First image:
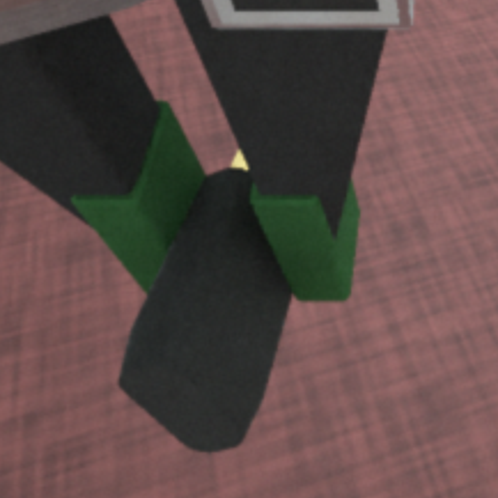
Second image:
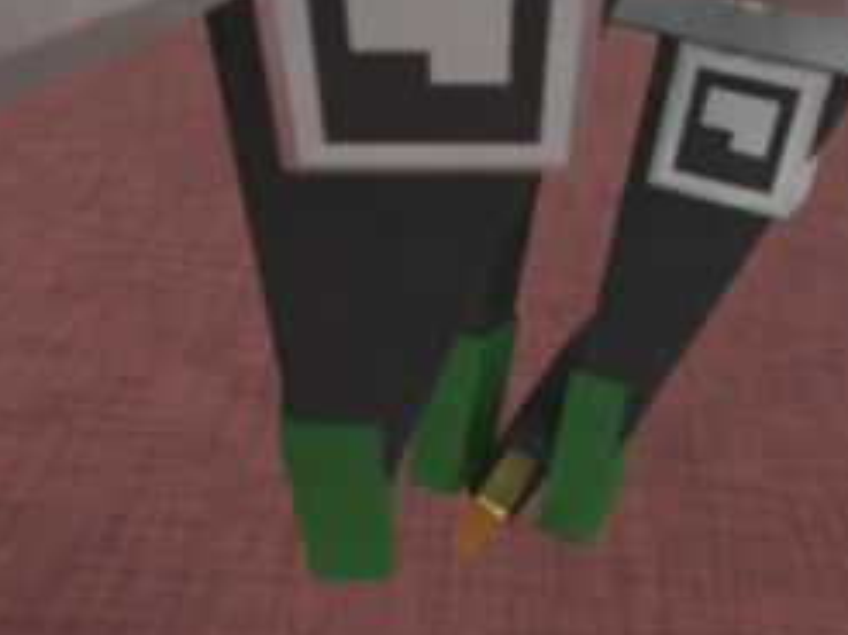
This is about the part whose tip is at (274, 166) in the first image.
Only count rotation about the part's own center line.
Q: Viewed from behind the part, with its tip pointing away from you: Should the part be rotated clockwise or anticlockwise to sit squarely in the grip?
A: clockwise
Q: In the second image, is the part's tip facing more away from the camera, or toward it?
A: toward
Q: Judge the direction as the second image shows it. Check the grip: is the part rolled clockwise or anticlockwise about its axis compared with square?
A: clockwise
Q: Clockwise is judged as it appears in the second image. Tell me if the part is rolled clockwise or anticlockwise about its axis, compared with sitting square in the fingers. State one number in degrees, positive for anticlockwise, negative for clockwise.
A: -21
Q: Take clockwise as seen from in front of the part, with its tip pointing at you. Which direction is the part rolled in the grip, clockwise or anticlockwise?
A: clockwise
